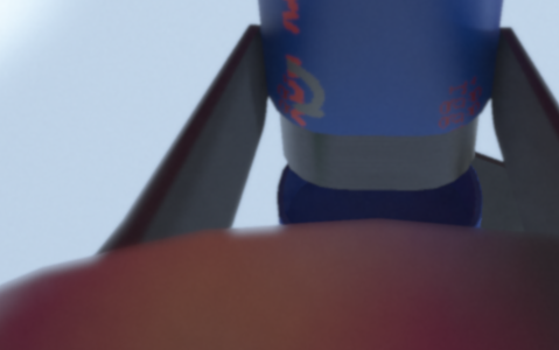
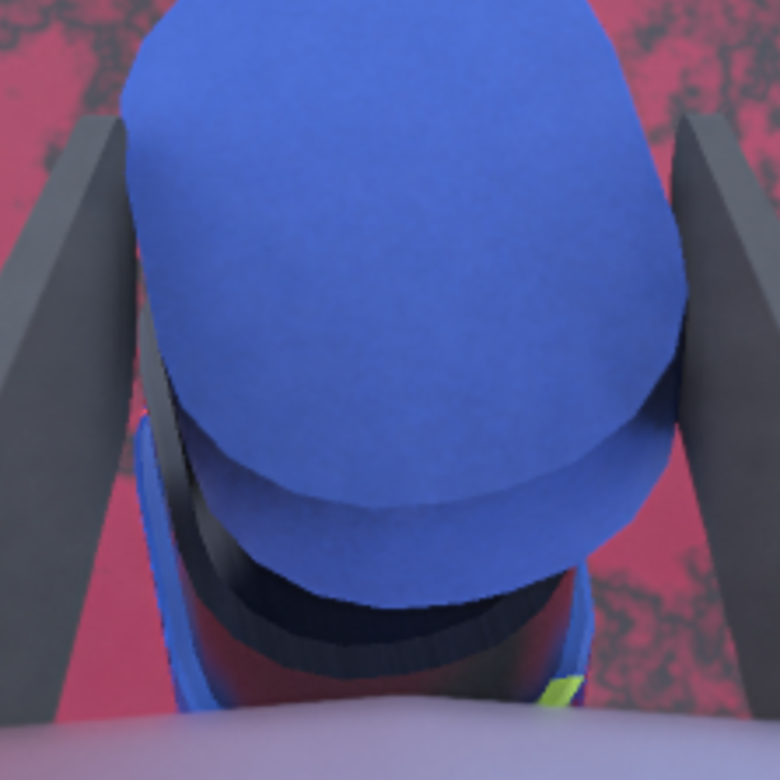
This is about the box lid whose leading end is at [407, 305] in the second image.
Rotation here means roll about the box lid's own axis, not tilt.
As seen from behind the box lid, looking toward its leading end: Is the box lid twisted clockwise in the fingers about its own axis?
No
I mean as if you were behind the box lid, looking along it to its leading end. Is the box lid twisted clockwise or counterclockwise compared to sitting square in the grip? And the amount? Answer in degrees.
12 degrees counterclockwise
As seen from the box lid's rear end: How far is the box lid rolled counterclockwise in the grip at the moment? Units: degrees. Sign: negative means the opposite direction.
12
